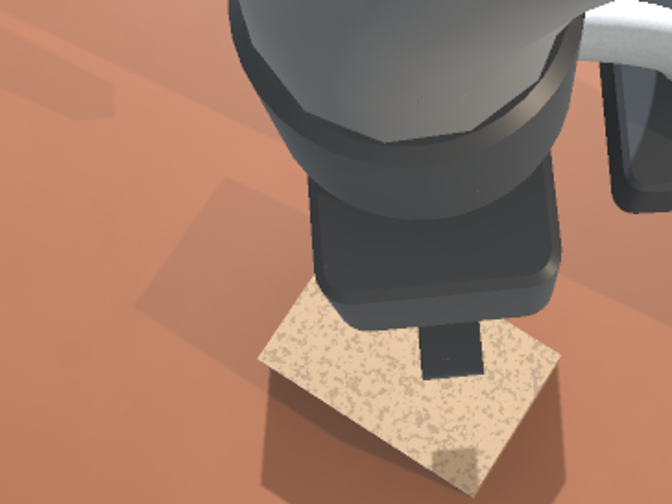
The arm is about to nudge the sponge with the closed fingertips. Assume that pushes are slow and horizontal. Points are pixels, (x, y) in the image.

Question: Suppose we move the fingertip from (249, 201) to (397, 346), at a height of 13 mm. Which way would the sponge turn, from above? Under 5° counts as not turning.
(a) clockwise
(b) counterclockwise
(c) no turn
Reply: c
